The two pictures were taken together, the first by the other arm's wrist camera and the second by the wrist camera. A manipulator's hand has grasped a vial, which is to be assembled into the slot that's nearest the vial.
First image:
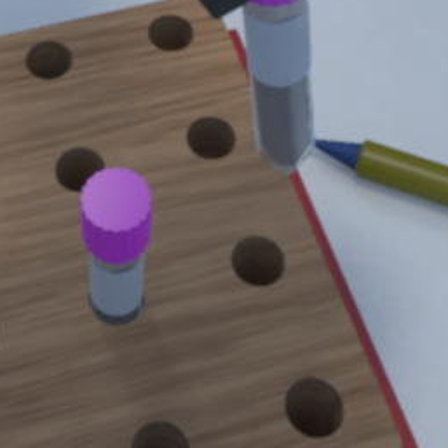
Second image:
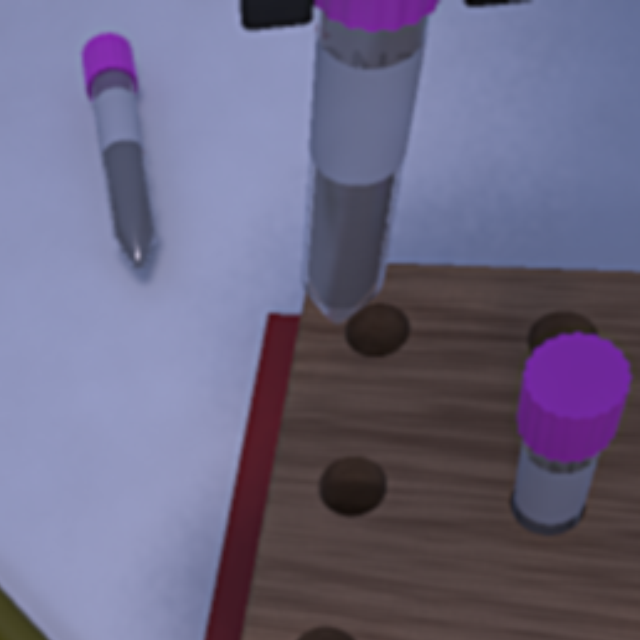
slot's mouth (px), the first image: (258, 260)
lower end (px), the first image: (287, 168)
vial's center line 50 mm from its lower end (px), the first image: (277, 32)
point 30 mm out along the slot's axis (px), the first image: (267, 197)
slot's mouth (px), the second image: (352, 486)
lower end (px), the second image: (337, 315)
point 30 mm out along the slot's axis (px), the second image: (344, 410)
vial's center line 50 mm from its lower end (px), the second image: (363, 95)
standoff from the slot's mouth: 51.0 mm
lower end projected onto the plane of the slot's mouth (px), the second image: (352, 460)
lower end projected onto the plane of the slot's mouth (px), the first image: (269, 280)
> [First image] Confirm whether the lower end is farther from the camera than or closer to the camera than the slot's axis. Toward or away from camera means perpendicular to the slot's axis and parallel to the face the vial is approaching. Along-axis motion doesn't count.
closer
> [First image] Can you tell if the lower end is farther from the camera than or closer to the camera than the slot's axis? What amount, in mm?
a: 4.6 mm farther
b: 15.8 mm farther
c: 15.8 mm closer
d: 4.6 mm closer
d
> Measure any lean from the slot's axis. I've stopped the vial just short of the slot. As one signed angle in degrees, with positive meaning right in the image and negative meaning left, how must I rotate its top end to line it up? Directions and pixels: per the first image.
7°
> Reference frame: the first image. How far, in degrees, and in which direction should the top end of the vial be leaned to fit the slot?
7° to the right
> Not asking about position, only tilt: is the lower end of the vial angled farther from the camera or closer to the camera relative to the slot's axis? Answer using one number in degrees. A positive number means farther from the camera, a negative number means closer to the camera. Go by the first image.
2
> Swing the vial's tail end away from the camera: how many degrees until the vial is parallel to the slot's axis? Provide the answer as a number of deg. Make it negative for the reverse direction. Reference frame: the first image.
2
